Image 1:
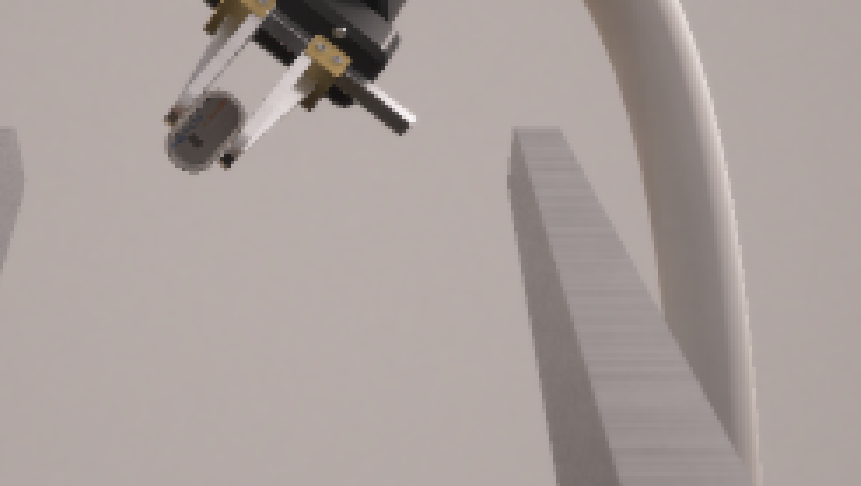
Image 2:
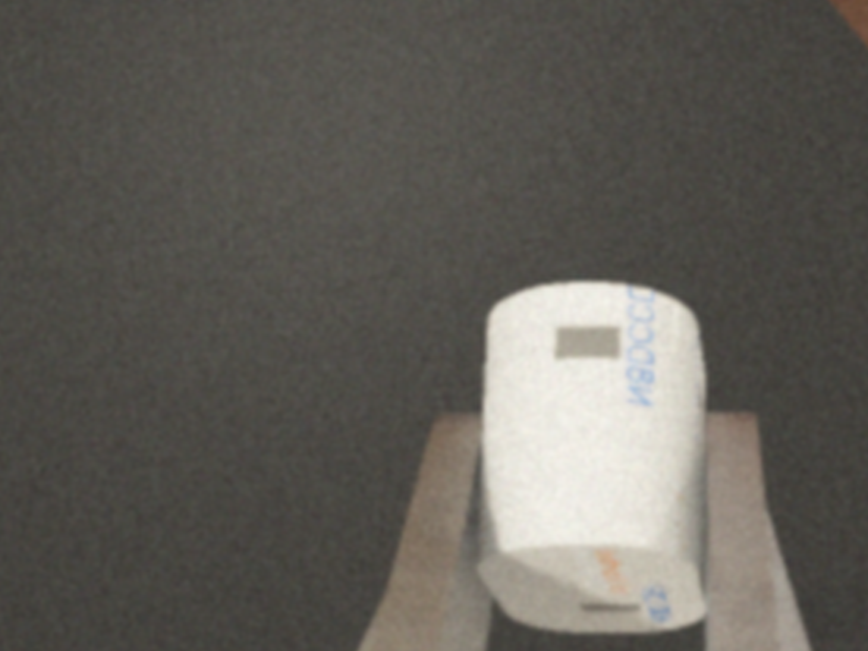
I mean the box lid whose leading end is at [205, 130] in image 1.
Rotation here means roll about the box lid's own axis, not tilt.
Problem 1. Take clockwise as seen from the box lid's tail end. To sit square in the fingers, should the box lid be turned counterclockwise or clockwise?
clockwise
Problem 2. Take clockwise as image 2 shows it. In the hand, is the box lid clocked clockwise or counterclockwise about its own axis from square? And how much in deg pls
counterclockwise, 4°
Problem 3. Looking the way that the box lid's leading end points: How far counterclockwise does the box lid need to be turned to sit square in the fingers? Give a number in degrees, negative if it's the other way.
-4
